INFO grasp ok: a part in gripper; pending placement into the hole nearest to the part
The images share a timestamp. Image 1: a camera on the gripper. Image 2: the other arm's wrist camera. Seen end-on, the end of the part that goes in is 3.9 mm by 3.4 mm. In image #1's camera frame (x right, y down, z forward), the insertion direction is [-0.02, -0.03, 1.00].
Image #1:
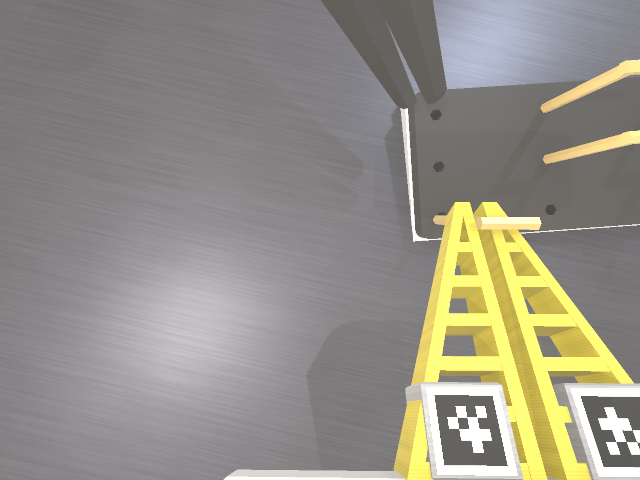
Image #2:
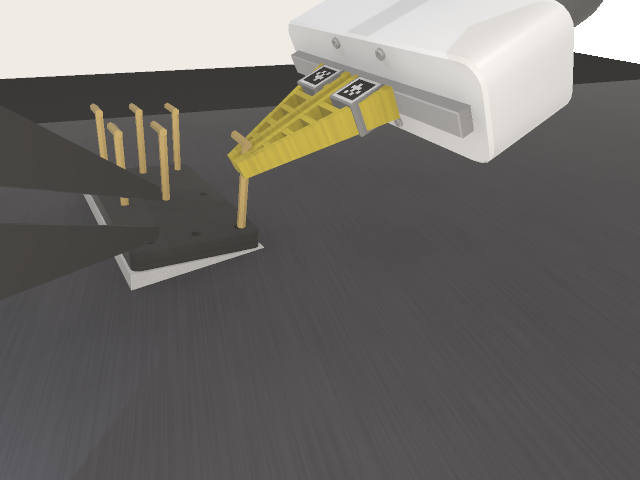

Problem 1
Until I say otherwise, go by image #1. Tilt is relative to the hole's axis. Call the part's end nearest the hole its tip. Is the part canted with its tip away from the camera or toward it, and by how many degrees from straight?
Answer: Tip away from the camera, 1.8°
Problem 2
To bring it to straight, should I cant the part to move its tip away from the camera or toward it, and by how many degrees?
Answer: Tip toward the camera, 1.8°
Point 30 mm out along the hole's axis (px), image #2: [239, 163]
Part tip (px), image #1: [437, 219]
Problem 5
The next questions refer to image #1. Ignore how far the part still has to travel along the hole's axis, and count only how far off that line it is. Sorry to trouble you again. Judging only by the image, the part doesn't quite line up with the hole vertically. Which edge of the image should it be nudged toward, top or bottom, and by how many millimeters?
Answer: Top, 0.8 mm
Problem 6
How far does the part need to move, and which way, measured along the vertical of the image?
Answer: 0.8 mm toward the top
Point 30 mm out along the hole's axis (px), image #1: [480, 217]
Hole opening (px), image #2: [237, 226]
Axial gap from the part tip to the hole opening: 0.6 mm
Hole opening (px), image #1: [441, 217]
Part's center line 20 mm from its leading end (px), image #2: [243, 185]
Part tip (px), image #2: [241, 226]
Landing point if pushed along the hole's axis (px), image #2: [241, 228]
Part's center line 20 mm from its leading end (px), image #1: [458, 221]
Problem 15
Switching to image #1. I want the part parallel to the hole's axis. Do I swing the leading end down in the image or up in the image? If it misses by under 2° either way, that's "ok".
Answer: ok
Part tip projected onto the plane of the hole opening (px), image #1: [437, 219]
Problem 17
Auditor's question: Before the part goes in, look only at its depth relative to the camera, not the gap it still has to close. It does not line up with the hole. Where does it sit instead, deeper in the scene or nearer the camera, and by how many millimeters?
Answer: Nearer the camera, 1.9 mm
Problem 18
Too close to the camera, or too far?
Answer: Too close.
